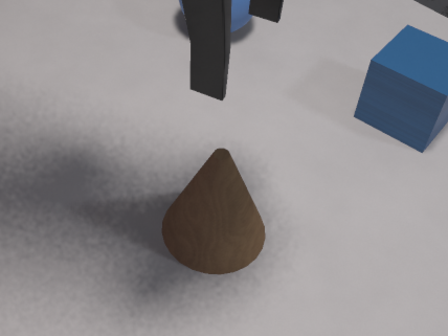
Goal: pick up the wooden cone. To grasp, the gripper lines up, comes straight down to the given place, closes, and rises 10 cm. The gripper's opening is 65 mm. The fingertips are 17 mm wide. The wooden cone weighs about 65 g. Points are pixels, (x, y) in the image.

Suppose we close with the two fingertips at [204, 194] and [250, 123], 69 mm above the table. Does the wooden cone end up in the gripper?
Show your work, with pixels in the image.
Way in: clear.
The fingers overlap it by 5 mm from their tips.
Width at the pads: 13 mm
Once gripped, the pads press on it about 20° from head-on.
Weight: about 65 g
Center of mass: [215, 209], 0 mm horizontally from the middle of where it's gripped
The pads can hold that.
Answer: Yes
